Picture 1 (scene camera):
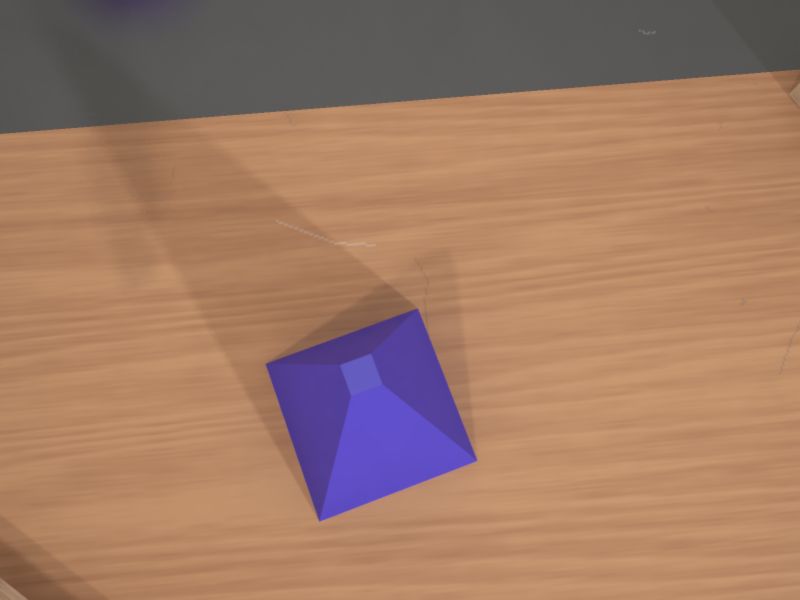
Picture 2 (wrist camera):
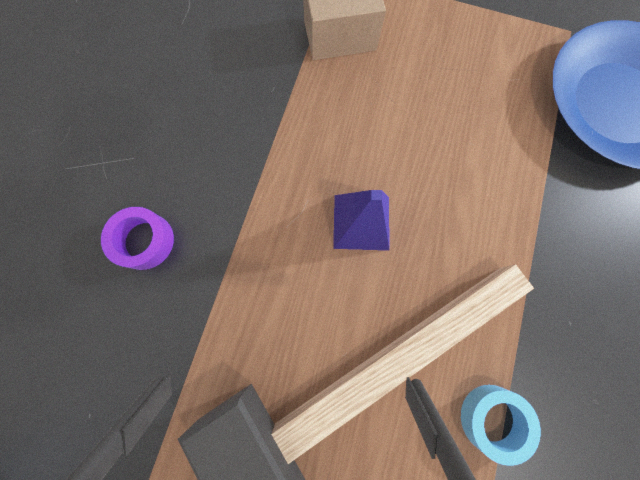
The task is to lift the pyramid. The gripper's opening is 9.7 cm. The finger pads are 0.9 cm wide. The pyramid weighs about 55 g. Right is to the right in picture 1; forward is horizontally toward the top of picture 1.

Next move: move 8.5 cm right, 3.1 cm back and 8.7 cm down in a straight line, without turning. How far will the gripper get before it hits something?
All the way
